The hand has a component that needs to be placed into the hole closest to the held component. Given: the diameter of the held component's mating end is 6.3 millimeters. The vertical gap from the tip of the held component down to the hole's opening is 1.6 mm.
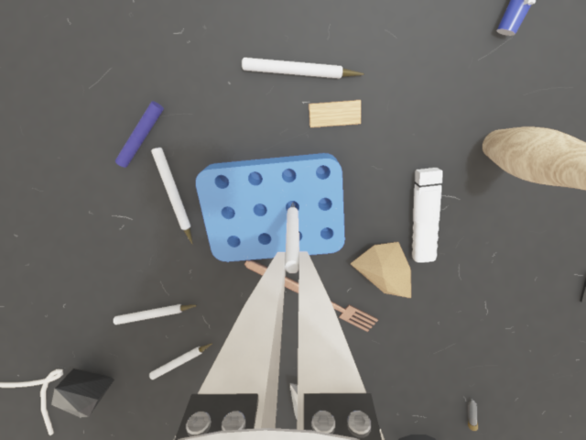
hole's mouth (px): [292, 207]
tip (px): [292, 203]
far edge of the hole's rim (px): [292, 213]
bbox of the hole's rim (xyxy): [285, 200, 299, 213]
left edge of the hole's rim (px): [285, 206]
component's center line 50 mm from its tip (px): [292, 232]
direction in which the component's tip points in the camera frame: [-0.01, -0.43, 0.90]
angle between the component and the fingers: 4 degrees
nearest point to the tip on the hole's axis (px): [292, 207]
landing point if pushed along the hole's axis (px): [292, 202]
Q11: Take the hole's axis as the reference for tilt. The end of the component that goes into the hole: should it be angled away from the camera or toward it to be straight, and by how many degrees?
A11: Away from the camera, 2°
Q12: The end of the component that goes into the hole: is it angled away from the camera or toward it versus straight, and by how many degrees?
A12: Toward the camera, 2°
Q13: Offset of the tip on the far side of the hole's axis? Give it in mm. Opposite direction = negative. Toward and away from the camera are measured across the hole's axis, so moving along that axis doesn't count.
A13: -4.2
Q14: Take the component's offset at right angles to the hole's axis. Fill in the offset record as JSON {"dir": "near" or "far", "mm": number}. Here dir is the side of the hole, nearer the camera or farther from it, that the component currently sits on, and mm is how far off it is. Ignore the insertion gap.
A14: {"dir": "near", "mm": 4.2}
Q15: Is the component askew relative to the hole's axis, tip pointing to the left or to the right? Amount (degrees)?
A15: left, 1 degree
